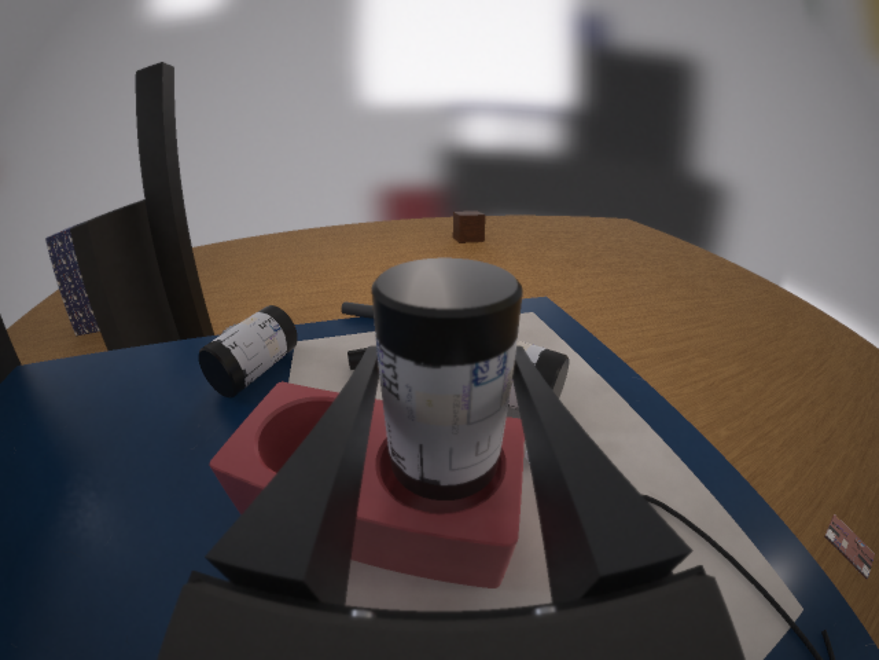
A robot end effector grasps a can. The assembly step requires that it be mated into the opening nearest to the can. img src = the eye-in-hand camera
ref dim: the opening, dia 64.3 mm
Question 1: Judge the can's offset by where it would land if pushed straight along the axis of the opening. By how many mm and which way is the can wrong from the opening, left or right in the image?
2 mm right
